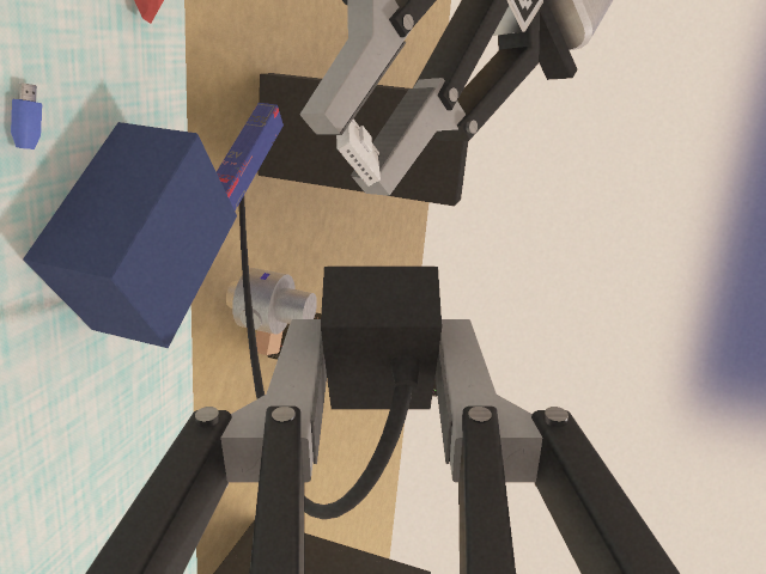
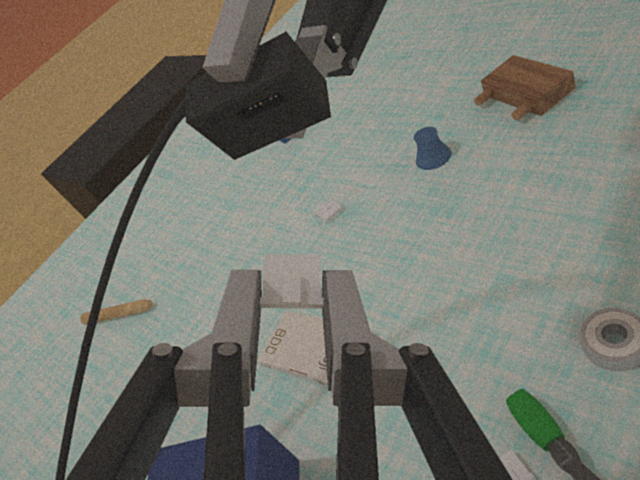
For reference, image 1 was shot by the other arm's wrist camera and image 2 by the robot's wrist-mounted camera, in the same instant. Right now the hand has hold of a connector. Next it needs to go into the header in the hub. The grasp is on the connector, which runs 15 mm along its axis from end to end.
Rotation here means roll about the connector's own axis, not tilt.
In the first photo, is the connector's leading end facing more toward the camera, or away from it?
toward
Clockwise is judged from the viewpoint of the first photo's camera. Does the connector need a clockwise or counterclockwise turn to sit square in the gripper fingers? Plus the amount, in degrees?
0°
